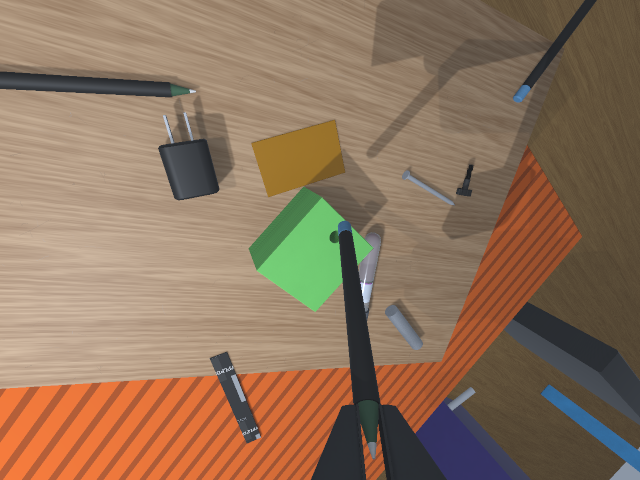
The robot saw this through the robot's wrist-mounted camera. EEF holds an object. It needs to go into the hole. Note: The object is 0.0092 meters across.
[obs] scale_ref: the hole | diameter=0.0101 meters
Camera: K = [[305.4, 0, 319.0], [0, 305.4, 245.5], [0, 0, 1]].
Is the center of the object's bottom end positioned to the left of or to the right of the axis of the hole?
Left

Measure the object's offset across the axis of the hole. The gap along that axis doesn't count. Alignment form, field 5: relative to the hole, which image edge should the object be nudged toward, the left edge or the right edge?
Right edge

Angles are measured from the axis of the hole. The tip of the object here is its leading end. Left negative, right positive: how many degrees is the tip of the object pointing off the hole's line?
19.6°

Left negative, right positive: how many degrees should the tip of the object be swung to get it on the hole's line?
-19.6°

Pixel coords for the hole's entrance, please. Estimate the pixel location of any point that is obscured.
[335, 236]

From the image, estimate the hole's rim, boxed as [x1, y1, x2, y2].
[329, 230, 341, 243]

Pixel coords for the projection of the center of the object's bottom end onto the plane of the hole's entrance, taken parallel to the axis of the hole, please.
[333, 218]

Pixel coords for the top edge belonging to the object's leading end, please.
[344, 221]

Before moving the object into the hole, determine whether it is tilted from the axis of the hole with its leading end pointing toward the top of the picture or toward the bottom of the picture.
Up

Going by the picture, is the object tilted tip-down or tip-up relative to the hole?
tip-up

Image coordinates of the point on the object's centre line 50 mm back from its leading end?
[349, 268]

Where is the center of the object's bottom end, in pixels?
[344, 225]

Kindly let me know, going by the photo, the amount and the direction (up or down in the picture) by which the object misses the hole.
Up, 15.0 mm

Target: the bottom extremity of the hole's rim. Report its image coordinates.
[335, 243]
